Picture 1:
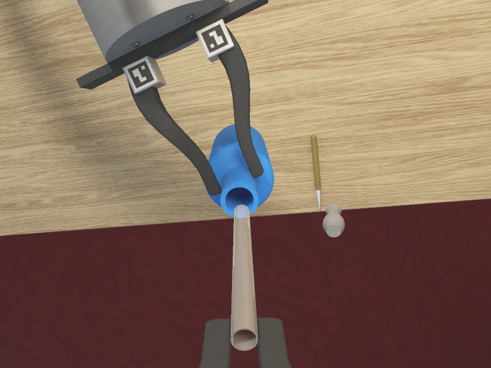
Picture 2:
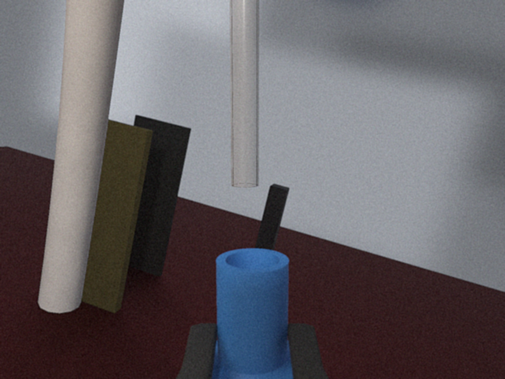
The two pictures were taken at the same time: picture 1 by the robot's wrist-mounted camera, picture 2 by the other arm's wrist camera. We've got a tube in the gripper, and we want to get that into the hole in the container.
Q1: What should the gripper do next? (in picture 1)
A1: It's lined up and straight, so push it straight in.
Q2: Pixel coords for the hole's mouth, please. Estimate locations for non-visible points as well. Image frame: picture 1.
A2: [239, 200]
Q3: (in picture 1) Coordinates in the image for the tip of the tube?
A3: [241, 211]
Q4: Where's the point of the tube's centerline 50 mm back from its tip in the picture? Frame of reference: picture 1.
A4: [242, 261]
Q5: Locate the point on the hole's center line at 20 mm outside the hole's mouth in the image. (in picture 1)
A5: [239, 214]
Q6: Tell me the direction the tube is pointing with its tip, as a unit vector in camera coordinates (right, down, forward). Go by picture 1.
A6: [-0.02, -0.32, 0.95]
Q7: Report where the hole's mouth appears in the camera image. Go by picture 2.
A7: [252, 259]
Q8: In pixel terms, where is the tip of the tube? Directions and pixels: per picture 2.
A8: [245, 185]
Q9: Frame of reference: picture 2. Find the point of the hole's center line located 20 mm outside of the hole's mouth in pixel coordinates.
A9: [252, 194]
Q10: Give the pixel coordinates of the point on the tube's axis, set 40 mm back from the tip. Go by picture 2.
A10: [244, 41]
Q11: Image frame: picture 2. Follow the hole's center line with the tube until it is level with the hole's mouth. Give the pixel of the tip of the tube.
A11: [245, 261]
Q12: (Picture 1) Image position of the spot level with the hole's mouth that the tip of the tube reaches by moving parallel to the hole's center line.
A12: [241, 196]
